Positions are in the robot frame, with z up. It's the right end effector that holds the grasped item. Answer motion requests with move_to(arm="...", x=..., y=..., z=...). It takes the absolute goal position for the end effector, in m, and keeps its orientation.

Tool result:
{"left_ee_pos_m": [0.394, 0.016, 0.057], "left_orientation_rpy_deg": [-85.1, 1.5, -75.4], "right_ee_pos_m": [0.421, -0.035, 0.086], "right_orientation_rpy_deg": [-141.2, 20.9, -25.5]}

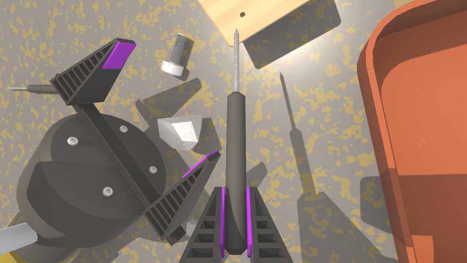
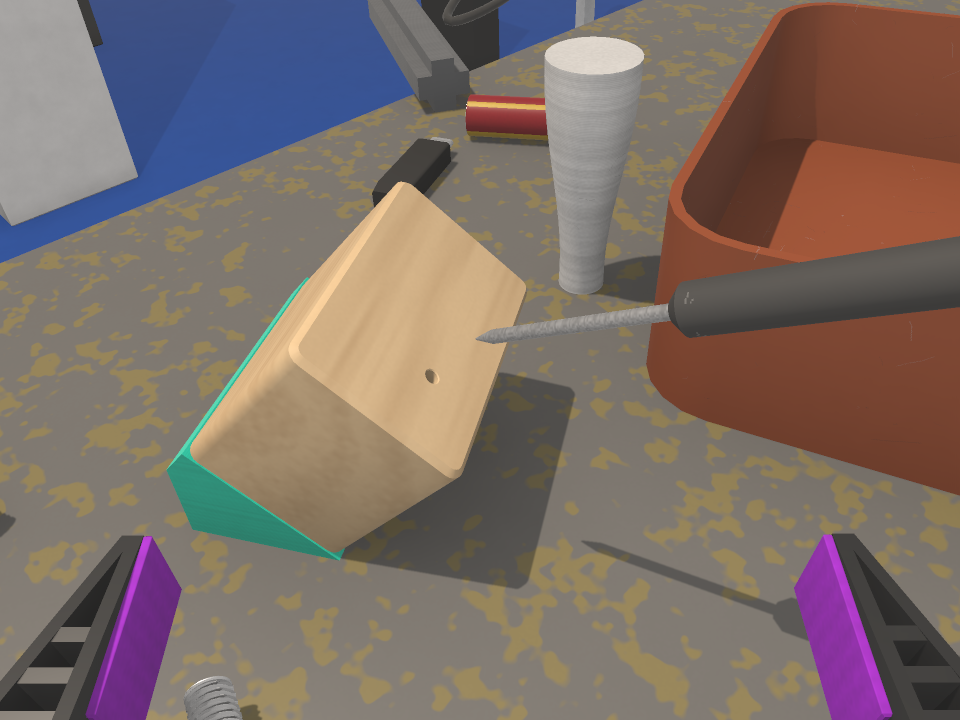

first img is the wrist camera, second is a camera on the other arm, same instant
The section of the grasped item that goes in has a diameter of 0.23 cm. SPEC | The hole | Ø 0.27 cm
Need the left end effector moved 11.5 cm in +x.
move_to(arm="left", x=0.509, y=0.016, z=0.057)
